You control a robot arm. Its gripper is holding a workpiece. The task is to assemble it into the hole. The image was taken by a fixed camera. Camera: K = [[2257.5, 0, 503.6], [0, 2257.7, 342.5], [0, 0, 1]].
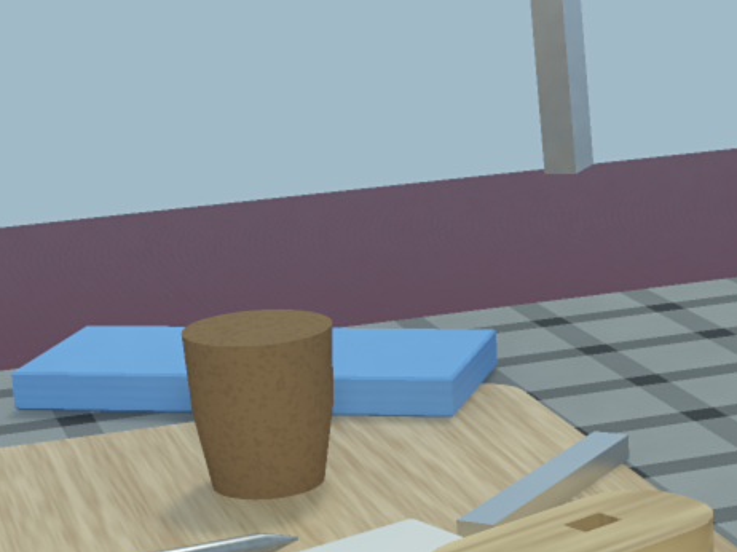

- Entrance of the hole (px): x=592, y=522
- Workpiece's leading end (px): x=569, y=168
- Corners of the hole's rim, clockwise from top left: x=562, y=524, x=599, y=512, x=622, y=519, x=585, y=532
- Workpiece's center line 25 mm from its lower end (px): x=556, y=5
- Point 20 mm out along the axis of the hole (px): x=587, y=401
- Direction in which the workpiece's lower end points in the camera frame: [0.09, 0.97, 0.25]
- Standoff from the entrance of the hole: 57 mm
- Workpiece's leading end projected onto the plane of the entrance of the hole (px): x=583, y=519
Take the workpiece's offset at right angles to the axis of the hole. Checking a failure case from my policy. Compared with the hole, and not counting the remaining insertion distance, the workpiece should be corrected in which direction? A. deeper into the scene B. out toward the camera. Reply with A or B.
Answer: B
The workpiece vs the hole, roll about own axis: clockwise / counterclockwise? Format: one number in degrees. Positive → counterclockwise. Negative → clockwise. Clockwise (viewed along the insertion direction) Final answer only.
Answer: 27
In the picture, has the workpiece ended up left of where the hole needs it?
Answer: Yes
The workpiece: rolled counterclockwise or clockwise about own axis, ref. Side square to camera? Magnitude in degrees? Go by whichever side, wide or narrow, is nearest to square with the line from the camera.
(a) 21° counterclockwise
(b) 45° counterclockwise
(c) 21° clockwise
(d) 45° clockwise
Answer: c
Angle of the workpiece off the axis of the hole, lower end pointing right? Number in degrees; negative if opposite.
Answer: 2
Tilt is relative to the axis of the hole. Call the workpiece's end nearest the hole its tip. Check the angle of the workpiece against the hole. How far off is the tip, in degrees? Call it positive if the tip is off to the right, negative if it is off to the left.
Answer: +2°
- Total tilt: 2°
